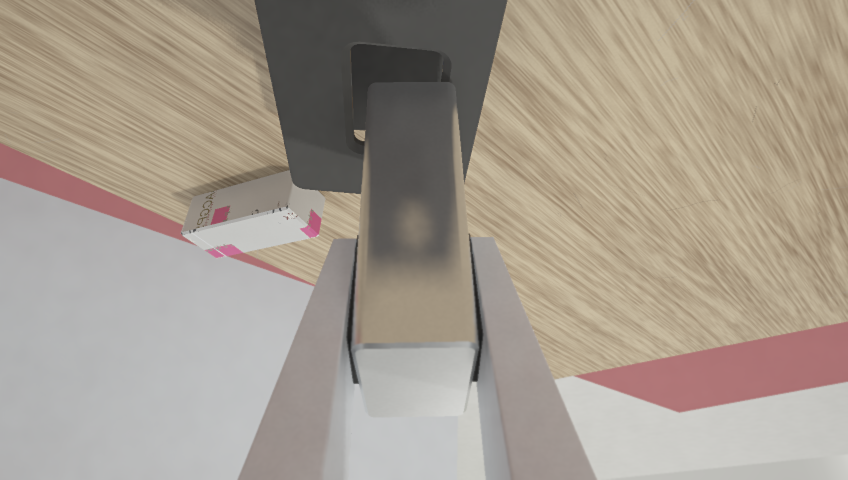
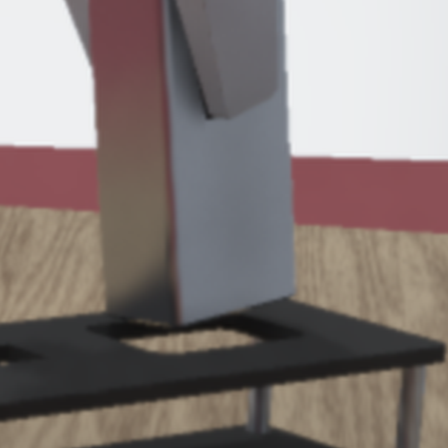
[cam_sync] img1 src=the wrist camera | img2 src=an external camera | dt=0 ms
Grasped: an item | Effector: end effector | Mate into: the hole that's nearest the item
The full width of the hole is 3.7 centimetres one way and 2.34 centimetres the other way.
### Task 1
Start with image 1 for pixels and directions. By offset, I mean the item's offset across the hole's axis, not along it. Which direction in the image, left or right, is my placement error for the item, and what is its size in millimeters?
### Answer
Right, 6 mm
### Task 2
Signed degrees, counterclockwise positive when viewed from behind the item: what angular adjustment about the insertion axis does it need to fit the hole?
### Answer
-4
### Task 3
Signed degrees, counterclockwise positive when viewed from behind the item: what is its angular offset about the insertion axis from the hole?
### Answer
+4
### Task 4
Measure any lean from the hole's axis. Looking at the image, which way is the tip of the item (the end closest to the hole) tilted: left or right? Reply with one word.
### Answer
left
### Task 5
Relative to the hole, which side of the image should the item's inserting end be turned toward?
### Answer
Right
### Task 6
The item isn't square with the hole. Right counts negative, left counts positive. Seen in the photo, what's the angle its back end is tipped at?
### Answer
-4°
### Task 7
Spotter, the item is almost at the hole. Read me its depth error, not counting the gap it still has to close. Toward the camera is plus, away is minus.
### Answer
-6 mm
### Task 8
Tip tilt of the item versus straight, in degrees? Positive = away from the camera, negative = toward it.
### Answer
+6°
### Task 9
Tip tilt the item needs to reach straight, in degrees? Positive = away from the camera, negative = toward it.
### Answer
-6°
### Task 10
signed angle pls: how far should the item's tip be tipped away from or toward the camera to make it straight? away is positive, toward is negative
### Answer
-6°
